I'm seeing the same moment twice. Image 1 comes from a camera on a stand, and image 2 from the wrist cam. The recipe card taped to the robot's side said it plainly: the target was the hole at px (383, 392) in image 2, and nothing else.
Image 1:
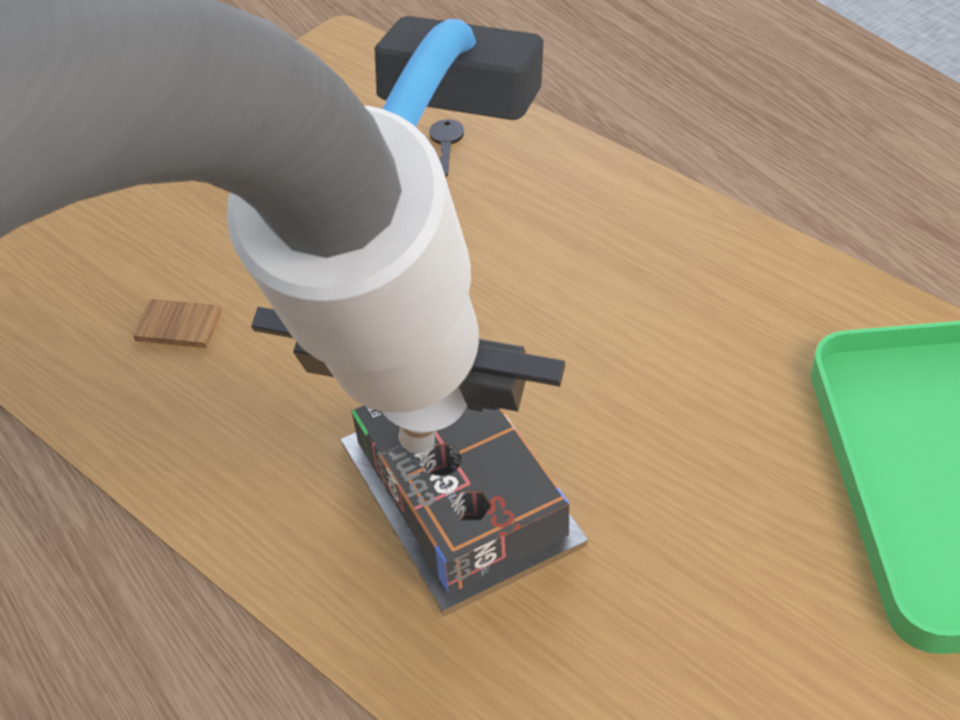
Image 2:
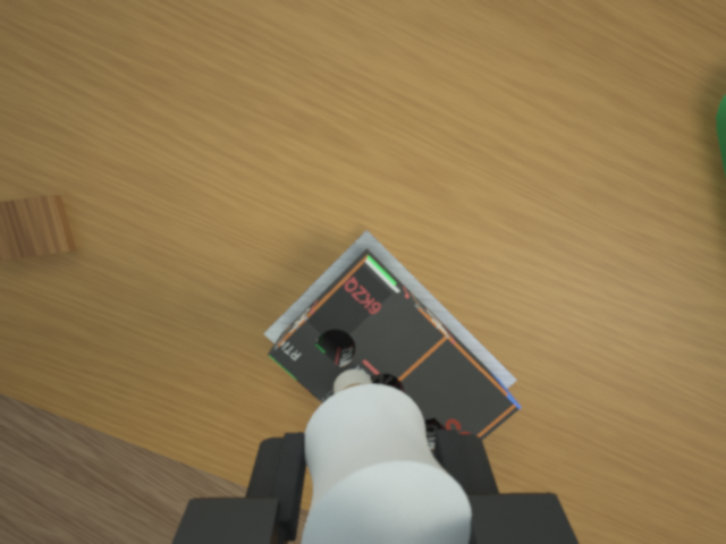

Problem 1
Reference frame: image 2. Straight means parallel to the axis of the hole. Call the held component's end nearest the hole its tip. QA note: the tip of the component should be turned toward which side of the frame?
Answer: Right
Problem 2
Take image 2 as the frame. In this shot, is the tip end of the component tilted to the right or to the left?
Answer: It's tilted to the left.
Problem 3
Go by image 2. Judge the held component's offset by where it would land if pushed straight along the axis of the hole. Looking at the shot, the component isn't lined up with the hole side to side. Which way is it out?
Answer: Left
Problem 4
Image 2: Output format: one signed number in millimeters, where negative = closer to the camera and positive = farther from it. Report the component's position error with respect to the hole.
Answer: -5.7
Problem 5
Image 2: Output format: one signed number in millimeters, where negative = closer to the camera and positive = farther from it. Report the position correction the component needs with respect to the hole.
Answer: 5.7
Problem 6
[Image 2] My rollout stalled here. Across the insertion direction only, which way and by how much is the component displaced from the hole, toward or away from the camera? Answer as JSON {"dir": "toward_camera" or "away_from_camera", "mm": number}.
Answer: {"dir": "toward_camera", "mm": 5.7}
